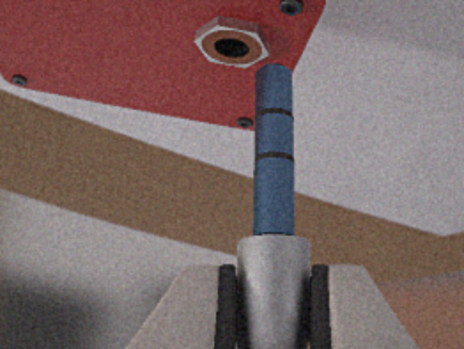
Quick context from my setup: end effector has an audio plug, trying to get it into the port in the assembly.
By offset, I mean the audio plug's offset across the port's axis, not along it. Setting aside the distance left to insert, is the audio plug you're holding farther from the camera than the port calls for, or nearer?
Nearer

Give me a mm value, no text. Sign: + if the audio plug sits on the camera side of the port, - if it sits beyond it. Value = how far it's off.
3.1

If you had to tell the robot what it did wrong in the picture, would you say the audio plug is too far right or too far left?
I'd say it's too far right.

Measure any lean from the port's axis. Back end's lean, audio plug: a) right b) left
a
